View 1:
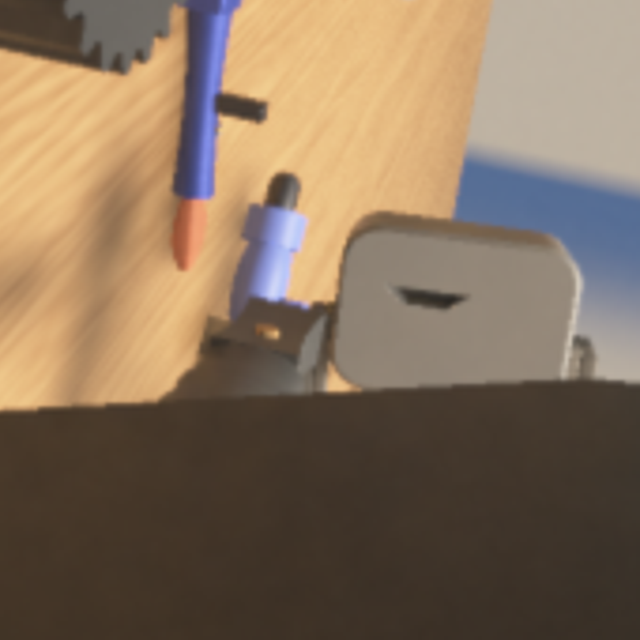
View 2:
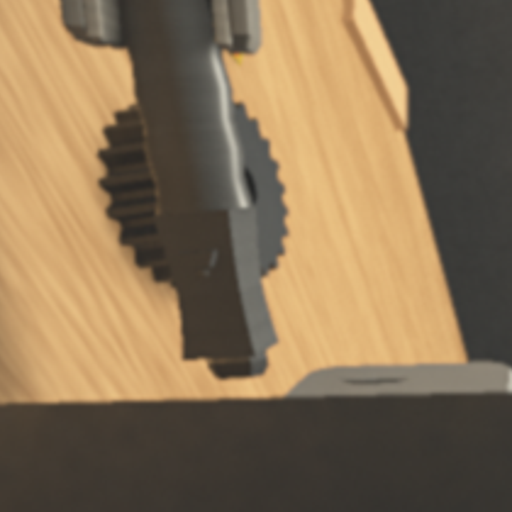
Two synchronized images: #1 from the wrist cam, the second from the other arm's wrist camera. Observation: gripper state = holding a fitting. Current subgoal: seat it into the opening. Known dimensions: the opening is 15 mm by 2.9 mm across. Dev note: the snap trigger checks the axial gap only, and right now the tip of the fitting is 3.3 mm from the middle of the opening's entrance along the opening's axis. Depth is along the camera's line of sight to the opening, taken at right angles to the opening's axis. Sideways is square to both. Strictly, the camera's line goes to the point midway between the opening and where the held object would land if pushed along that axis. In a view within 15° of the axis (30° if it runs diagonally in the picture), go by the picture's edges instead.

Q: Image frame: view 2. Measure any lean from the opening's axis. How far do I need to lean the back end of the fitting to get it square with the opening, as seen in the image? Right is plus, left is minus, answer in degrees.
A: 3°
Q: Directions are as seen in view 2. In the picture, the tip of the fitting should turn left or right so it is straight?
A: left
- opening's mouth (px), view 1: (426, 298)
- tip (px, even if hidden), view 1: (288, 321)
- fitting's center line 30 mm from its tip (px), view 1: (251, 373)
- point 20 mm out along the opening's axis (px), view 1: (426, 329)
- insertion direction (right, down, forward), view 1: [-0.01, -0.21, 0.98]
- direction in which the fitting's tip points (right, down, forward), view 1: [0.06, -0.21, 0.98]
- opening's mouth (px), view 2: (374, 380)
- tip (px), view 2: (237, 378)
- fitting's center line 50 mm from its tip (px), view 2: (184, 98)
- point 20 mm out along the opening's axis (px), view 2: (367, 281)
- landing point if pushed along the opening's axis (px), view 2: (239, 394)
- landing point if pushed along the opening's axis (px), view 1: (291, 316)
